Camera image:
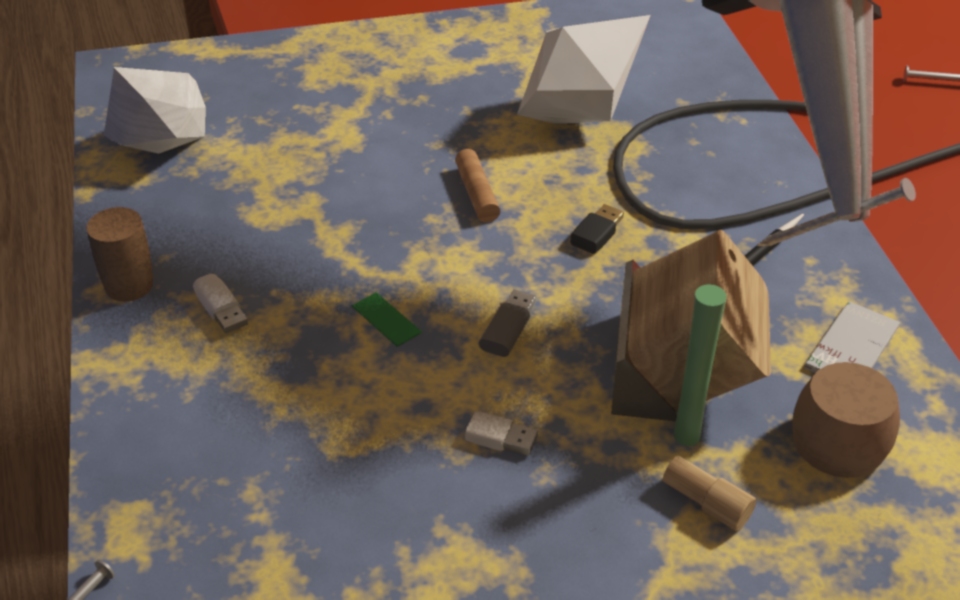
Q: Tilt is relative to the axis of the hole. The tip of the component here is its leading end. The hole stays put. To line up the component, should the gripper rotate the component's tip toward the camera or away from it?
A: Rotate the tip 13° toward the camera.

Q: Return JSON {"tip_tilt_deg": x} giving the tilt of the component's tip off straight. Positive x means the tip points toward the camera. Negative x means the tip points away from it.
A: {"tip_tilt_deg": -13}

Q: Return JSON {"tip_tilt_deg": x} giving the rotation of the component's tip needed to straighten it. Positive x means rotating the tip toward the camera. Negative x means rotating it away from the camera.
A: {"tip_tilt_deg": 13}

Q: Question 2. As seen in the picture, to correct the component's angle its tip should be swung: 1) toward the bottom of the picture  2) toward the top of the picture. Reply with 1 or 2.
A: 1
